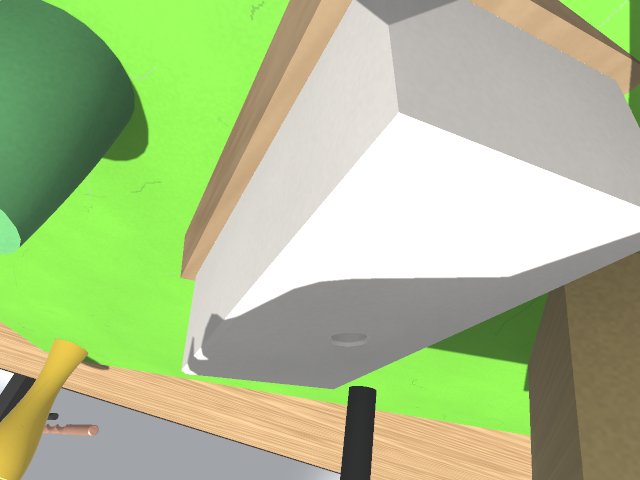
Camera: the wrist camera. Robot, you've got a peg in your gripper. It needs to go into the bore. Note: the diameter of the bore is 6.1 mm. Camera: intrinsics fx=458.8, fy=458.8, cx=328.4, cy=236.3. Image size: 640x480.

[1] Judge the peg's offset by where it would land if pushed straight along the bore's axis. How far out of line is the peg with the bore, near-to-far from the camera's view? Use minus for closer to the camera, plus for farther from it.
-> +9.8 mm
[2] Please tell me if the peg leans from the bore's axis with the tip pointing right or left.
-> Right
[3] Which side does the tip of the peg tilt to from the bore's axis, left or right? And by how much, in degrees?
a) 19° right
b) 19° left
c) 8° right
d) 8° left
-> c
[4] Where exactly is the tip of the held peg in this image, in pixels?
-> (362, 389)
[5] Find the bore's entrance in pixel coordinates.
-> (349, 339)
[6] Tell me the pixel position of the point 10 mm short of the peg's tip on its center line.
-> (357, 450)
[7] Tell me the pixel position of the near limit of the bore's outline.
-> (348, 333)
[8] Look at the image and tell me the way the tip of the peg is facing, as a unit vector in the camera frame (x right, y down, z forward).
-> [0.12, -0.86, 0.50]
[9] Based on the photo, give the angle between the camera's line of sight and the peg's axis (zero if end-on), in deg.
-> 78°
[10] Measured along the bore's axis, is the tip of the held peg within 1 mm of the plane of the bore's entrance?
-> No
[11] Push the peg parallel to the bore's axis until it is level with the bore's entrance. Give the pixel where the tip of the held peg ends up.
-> (361, 356)
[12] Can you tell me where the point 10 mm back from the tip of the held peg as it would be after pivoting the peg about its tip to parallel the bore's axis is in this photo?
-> (365, 450)
